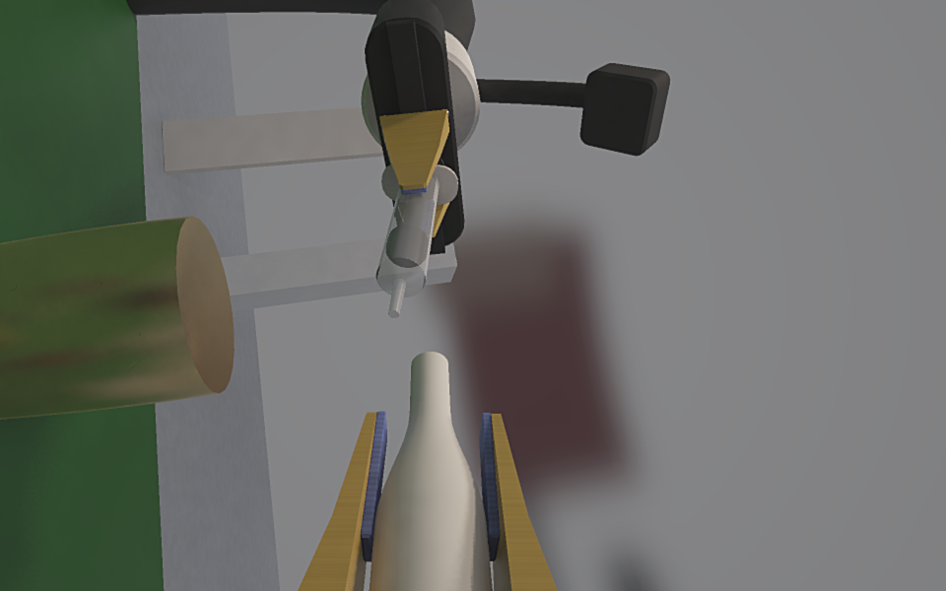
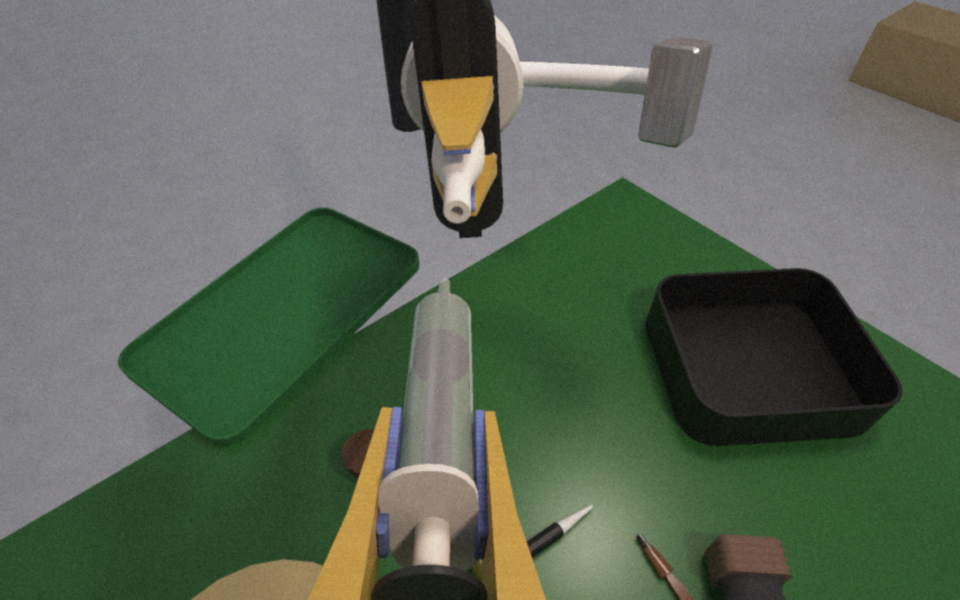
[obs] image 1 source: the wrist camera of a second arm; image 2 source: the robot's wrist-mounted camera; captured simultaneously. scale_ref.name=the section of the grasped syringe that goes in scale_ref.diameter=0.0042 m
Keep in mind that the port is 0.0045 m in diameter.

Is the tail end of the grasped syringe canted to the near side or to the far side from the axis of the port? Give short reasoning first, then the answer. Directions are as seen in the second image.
If it were straight, the grasped syringe would be seen about 37° from end-on
It's seen about 32° from end-on
Its tail end leans 37 - 32 = 5° to the near side, so its tip points to the far side
So: Near side
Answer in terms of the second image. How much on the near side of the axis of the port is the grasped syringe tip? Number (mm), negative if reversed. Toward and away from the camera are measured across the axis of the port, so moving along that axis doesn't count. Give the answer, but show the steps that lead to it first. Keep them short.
The second image: tip at x=444, y=282, port at x=457, y=211
The first image: tip at x=393, y=314, port at x=429, y=363
Let g be the gap along the axis, d the offset away from the second image's camera, and s the offset to the right in the second image
s ≈ -3.4 mm
In the second image it looks 23.4 mm out along the axis: 0.49 g + 0.87 d + 0.02 s = 23.4
In the first image it looks 15.7 mm out along the axis: 0.7 g - 0.08 d + 0.71 s = 15.7
Solving: g = 27.2 mm, d = 11.7 mm
So: -11.7
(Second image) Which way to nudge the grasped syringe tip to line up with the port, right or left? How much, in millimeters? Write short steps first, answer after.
Tip at x=444, y=282, port at x=457, y=211
Gap along the axis ≈ 27.0 mm
Pushed straight in, it lands at x=446, y=239
Its miss has a component of 9.2 px left
Scale that way ≈ 2.73 px/mm
Offset = 9.2 / 2.73 = 3.4 mm
So: 3.4 mm right
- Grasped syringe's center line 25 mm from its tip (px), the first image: x=402, y=268
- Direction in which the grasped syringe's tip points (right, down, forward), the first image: [-0.01, 0.62, -0.79]
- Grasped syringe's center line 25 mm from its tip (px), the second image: x=442, y=326
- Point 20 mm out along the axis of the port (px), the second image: x=456, y=241
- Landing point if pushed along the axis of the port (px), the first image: x=388, y=376
